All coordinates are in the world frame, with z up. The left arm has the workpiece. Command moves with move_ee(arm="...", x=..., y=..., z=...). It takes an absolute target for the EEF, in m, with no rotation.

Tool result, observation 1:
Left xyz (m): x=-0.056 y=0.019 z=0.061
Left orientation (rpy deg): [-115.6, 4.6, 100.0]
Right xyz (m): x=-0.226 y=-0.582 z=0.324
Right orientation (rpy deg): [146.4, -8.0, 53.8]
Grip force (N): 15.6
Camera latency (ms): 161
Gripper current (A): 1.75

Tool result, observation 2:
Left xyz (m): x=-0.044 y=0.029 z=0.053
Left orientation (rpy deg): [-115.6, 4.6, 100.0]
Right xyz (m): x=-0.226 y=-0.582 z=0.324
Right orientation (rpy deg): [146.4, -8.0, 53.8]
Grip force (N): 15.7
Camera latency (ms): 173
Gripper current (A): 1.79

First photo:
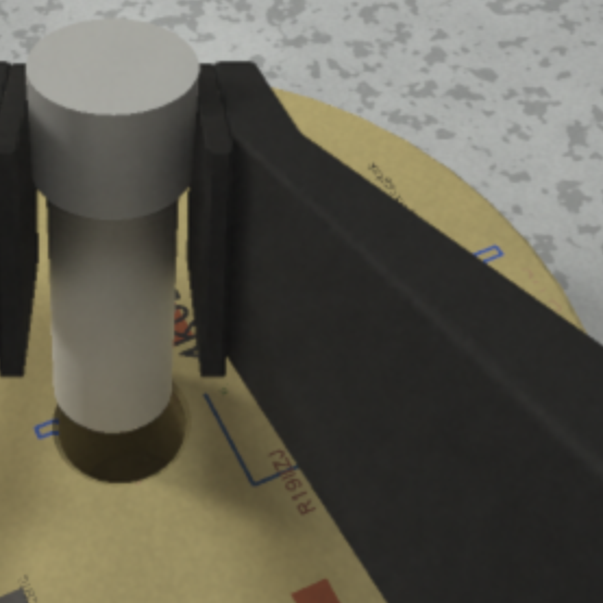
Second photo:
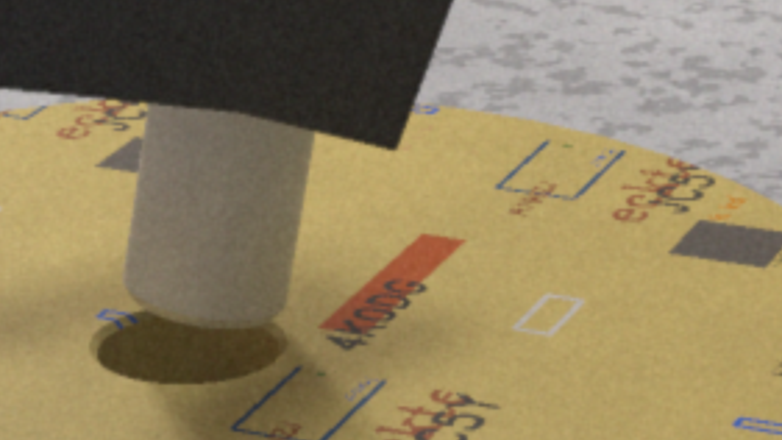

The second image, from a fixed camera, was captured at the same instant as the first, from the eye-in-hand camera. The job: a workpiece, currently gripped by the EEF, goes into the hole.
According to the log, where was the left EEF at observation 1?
x=-0.056 y=0.019 z=0.061
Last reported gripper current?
1.79 A
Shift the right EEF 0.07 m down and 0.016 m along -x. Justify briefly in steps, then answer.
Now at x=-0.226 y=-0.582 z=0.324
Move by x=-0.016 y=0.000 z=-0.070
x: -0.226 - 0.016 = -0.242
y: -0.582 + 0.000 = -0.582
z: 0.324 - 0.070 = 0.254
=> move_ee(arm="right", x=-0.242, y=-0.582, z=0.254)
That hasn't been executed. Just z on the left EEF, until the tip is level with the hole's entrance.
move_ee(arm="left", x=-0.044, y=0.029, z=0.050)
